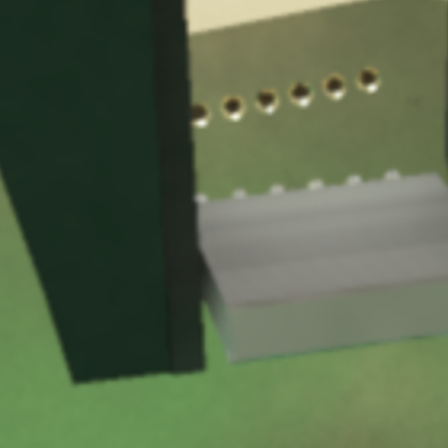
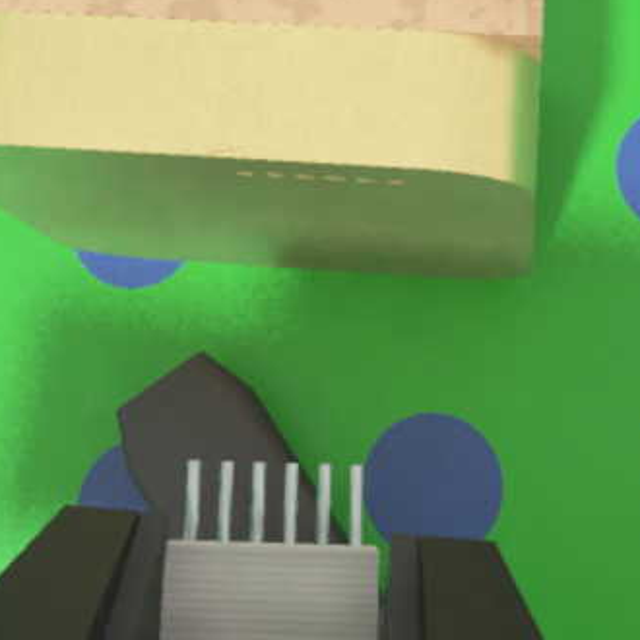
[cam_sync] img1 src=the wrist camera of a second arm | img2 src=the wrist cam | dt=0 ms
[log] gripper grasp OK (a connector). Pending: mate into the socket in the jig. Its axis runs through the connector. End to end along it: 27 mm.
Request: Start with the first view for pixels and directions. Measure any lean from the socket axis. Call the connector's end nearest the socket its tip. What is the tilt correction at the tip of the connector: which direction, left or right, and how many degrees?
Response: Right, 3°
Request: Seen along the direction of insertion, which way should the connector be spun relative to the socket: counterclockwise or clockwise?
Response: It should be spun counterclockwise.
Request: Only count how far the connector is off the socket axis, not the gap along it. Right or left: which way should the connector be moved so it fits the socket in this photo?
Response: right
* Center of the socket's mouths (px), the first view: (284, 96)
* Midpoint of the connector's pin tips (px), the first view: (297, 189)
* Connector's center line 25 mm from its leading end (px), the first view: (366, 305)
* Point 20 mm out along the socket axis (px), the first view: (314, 172)
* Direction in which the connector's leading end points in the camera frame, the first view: [-0.24, -0.18, 0.95]
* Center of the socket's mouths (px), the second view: (318, 177)
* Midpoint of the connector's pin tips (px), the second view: (276, 463)
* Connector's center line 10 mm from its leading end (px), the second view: (270, 600)
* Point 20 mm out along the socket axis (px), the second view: (297, 428)
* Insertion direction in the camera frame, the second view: [0.08, -0.94, 0.33]
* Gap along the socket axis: 0.0227 m
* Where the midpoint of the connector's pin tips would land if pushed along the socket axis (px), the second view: (301, 176)
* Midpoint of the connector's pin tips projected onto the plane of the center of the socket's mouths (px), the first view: (264, 101)
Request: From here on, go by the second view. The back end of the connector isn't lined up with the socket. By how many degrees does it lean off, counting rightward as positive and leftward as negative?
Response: +3°
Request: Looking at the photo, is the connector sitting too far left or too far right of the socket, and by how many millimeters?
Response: Too far left, 1.5 mm
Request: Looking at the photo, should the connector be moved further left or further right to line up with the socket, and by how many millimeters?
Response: Further right, 1.5 mm
